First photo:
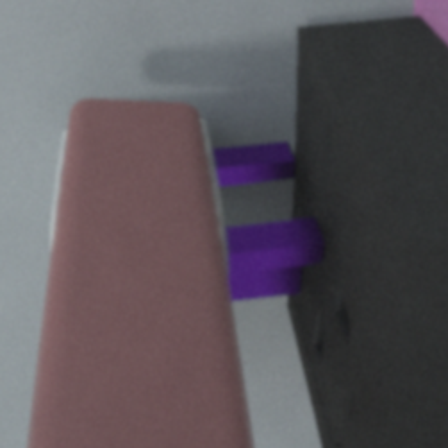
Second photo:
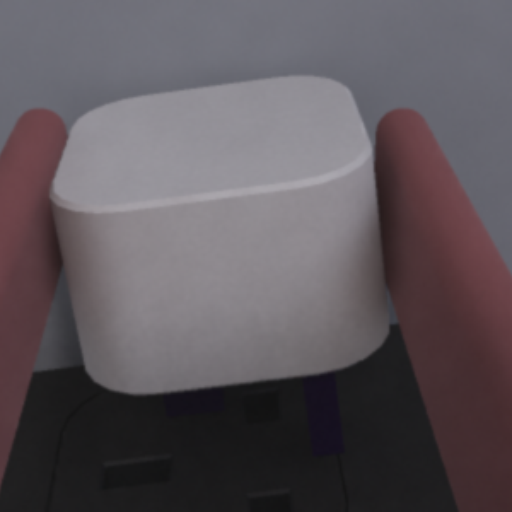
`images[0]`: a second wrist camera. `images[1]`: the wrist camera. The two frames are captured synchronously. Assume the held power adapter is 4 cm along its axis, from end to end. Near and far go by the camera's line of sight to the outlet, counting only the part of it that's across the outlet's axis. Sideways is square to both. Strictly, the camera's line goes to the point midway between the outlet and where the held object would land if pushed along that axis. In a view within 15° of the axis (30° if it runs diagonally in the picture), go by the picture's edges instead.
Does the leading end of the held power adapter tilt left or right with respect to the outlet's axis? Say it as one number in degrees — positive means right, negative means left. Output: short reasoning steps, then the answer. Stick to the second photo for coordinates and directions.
Leading end at [250, 401]
30 mm back along its center line: [219, 204]
If it were straight, that would be at [219, 204]
The difference has a component of 0.0 px left
At about 7.73 px/mm, that's 0.0 / 7.73 = 0.0 mm
Its rear end leans asin(0.0 / 30) = 0° that way
=> 0
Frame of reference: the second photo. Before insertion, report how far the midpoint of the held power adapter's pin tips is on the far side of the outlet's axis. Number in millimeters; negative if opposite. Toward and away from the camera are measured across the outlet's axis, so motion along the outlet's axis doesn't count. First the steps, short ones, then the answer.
The second photo: leading end at [250, 401], outlet at [193, 464]
The first photo: leading end at [303, 239], outlet at [322, 309]
Let g be the gap along the axis, d the offset away from the second photo's camera, and s the offset to the right in the second photo
s ≈ 8.9 mm
In the second photo it looks 6.6 mm out along the axis: 0.8 g + 0.6 d - 0.02 s = 6.6
In the first photo it looks -12.6 mm across the axis (down is positive): -0.68 d - 0.74 s = -12.6
Solving: g = 1.8 mm, d = 8.8 mm
=> 8.8
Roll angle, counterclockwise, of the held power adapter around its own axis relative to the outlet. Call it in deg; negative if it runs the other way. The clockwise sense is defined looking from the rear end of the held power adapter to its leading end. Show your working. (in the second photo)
Across its leading end, its midline runs from [168, 411] to [333, 390]
Matched to the outlet, that would run from [168, 412] to [332, 390]
So it's rolled about 1° clockwise
=> -1
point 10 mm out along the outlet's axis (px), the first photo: [264, 316]
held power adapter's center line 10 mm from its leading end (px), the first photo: [246, 245]
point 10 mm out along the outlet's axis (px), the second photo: [181, 399]
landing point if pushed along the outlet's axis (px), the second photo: [252, 412]
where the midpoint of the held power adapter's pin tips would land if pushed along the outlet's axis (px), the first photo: [313, 238]
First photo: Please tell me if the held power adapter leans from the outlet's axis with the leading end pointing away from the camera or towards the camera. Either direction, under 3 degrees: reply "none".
none
